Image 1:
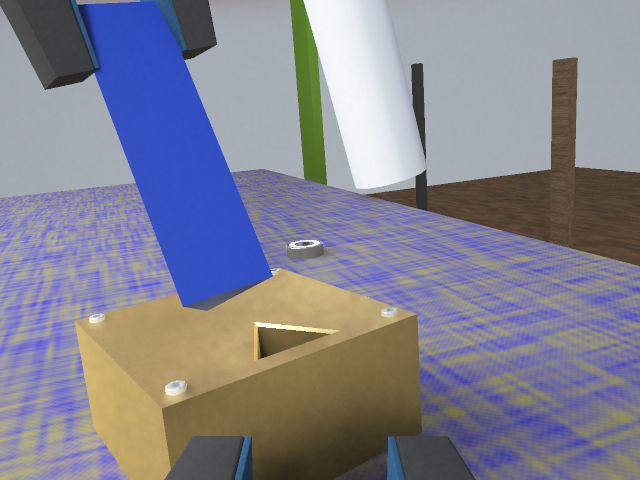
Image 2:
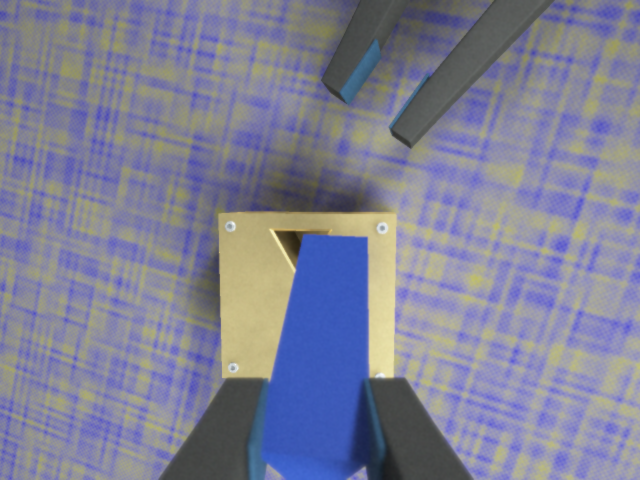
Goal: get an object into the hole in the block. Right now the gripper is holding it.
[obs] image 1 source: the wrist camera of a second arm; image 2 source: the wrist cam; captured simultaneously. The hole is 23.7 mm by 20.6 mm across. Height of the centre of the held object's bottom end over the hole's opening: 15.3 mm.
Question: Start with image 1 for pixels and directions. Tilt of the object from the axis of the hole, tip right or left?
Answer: right

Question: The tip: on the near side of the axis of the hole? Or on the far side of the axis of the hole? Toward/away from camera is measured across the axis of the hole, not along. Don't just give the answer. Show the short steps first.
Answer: Image 1: tip at x=221, y=298, hole at x=283, y=336
Image 2: tip at x=335, y=250, hole at x=300, y=247
Let g be the gap along the axis, d the offset away from image 1's camera, and s the offset to the right in image 1
s ≈ -14.3 mm
In image 1 it looks 10.8 mm out along the axis: 0.93 g + 0.38 d + 0.02 s = 10.8
In image 2 it looks -11.0 mm out along the axis: 0.24 g + 0.8 d + 0.55 s = -11.0
Solving: g = 15.4 mm, d = -8.5 mm
Answer: near side

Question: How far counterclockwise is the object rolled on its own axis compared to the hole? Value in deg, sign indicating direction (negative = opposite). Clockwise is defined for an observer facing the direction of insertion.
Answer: -3

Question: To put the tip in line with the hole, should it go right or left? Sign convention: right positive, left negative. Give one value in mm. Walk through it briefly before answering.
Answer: Tip at x=221, y=298, hole at x=283, y=336
Gap along the axis ≈ 15.3 mm
Pushed straight in, it lands at x=228, y=356
Its miss has a component of 56.2 px left
Scale that way ≈ 3.94 px/mm
Offset = 56.2 / 3.94 = 14.3 mm
Answer: 14.3

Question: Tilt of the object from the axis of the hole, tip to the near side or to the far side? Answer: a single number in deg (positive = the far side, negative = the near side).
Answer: -25

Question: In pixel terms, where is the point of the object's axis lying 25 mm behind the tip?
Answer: x=185, y=205

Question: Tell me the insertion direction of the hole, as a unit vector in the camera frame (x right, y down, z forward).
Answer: [0.07, 0.97, 0.22]

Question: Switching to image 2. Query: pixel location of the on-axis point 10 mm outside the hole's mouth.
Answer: x=295, y=250

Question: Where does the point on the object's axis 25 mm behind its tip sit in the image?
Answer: x=330, y=296

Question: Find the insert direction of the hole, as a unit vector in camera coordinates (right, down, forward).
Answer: [0.17, -0.09, 0.98]

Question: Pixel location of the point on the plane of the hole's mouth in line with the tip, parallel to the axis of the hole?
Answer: x=340, y=246
